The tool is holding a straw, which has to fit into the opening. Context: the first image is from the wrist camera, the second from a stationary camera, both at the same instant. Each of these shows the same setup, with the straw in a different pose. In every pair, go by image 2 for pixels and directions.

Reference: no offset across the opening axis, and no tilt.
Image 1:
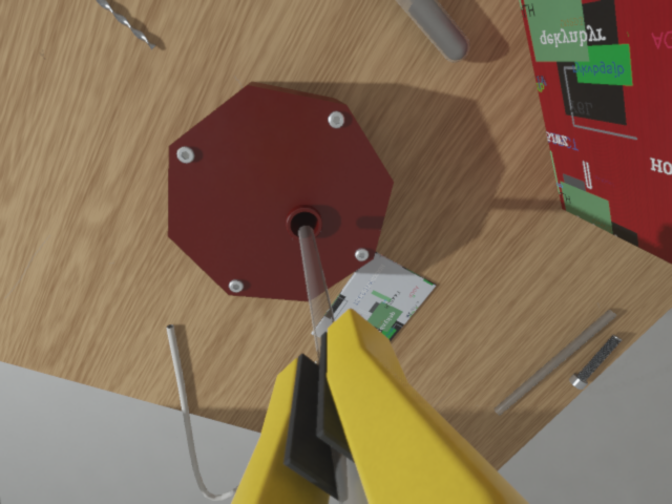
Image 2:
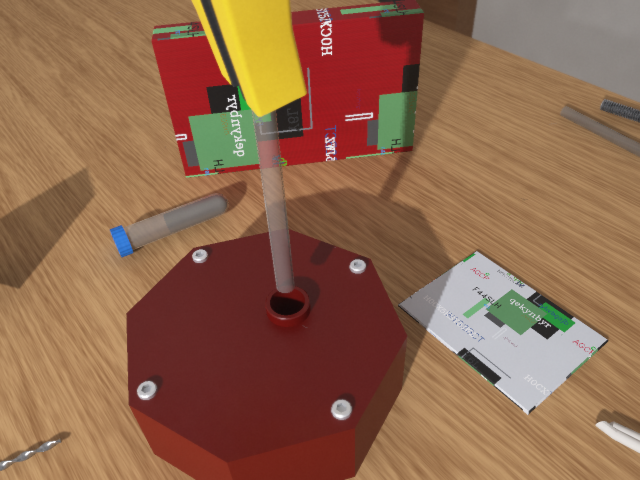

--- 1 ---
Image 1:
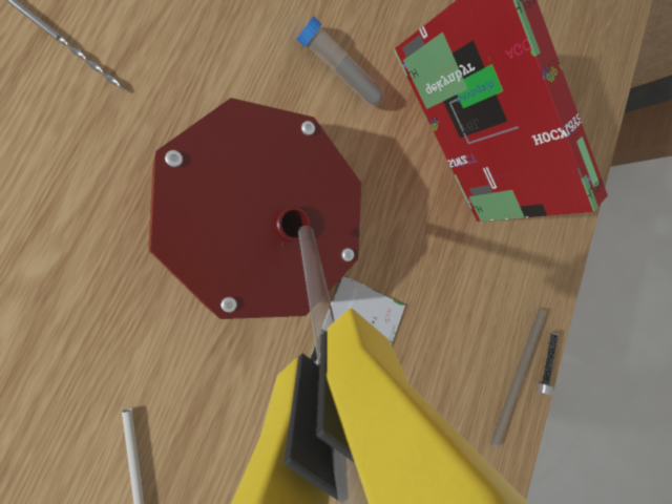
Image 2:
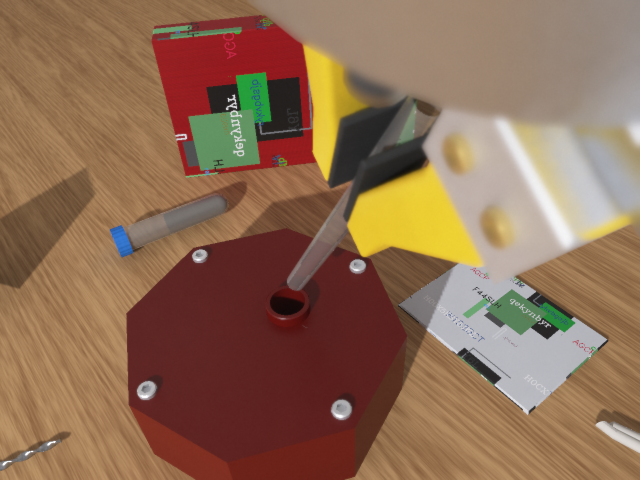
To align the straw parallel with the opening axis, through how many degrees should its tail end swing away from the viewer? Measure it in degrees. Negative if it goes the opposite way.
+29
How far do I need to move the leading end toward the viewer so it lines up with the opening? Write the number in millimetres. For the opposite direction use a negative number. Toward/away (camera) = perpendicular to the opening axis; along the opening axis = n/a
-3
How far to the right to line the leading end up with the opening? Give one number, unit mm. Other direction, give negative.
-4

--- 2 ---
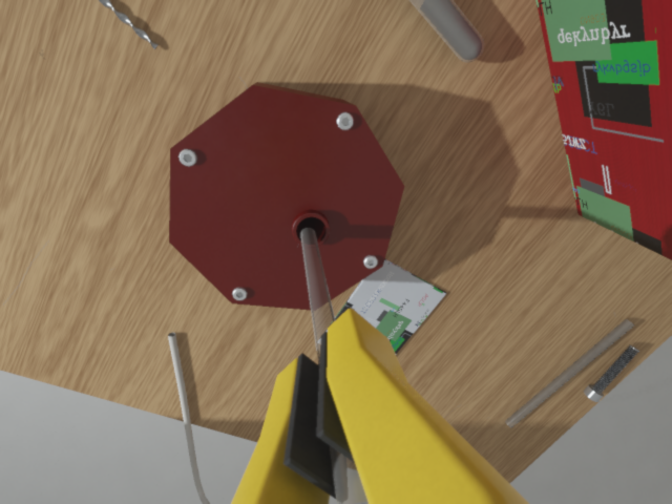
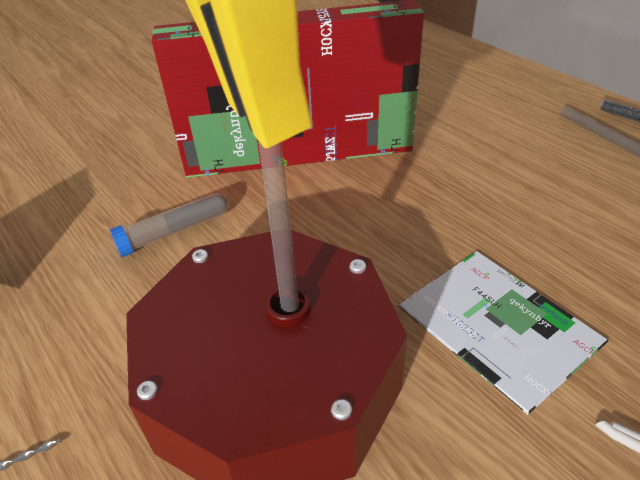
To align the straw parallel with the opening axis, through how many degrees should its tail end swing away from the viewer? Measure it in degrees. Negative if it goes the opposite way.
0
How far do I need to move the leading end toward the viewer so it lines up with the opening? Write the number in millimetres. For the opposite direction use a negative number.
-2
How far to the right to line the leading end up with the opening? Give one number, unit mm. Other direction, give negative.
-1
